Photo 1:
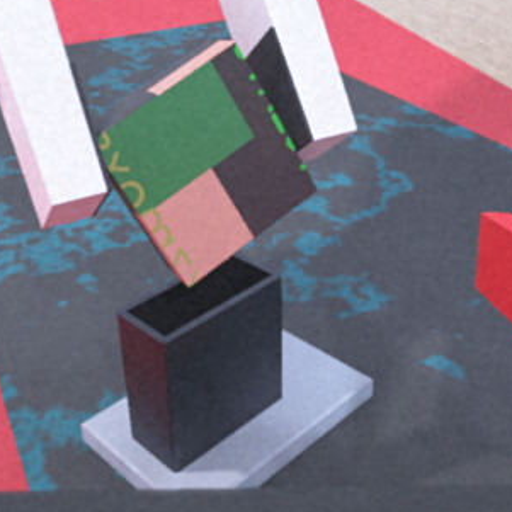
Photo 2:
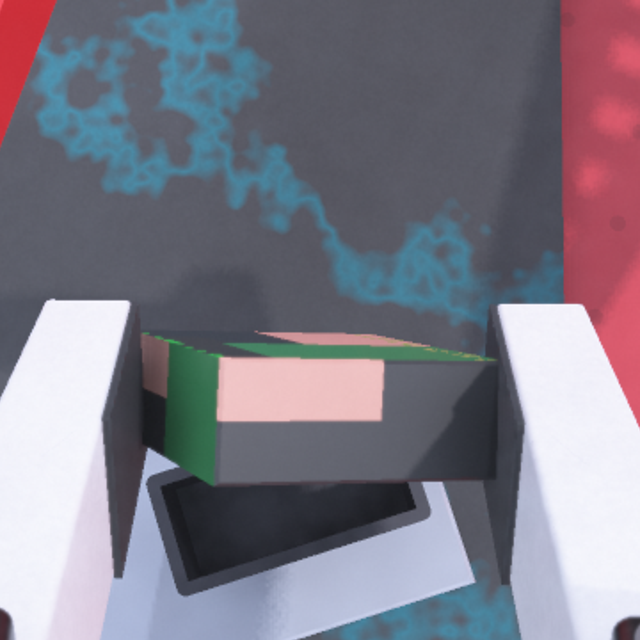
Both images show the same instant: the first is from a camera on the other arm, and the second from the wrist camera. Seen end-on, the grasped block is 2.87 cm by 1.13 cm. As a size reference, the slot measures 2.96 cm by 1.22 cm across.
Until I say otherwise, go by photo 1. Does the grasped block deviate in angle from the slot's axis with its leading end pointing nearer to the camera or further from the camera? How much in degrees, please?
nearer, 2°
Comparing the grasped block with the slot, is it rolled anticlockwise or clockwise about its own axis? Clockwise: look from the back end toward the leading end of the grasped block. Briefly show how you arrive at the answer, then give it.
Across its leading end, its midline runs from [178, 278] to [303, 184]
Matched to the slot, that would run from [190, 283] to [289, 182]
So it's rolled about 18° clockwise
Final answer: clockwise
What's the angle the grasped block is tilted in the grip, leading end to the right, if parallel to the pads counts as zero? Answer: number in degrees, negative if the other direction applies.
+23
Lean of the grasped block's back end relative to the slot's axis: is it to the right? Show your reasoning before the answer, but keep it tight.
Leading end at [242, 230]
30 mm back along its center line: [156, 91]
If it were straight, that would be at [237, 70]
The difference has a component of 81.8 px to the left
At about 6.06 px/mm, that's 81.8 / 6.06 = 13.5 mm
Its back end leans asin(13.5 / 30) = 27° that way, so its leading end points to the right
Final answer: no
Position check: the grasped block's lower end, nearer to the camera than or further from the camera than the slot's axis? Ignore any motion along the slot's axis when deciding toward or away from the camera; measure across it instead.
nearer
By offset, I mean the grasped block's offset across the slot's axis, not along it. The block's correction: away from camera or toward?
Away from the camera.
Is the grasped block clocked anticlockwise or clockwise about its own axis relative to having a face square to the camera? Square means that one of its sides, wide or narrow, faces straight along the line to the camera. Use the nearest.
anticlockwise
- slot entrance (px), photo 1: [201, 292]
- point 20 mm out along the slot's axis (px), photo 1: [195, 205]
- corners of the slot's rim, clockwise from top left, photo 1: [125, 311], [232, 254], [273, 274], [164, 336]
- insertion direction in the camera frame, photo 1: [0.06, 0.90, 0.44]
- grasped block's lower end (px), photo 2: [250, 381]
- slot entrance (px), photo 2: [287, 497]
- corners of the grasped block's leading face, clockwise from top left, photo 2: [128, 329], [368, 333], [363, 431], [123, 433]
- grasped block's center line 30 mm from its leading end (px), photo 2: [362, 420]
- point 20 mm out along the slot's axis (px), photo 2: [281, 494]
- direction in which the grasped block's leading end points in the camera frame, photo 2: [-0.36, -0.05, 0.93]
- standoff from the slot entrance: 19.3 mm
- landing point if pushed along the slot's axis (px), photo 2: [259, 397]
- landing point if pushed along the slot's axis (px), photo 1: [245, 318]
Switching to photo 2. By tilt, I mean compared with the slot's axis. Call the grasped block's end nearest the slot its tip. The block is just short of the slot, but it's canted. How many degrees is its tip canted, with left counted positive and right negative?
+23°
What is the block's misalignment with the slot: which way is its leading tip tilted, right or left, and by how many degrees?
Left, 23 degrees
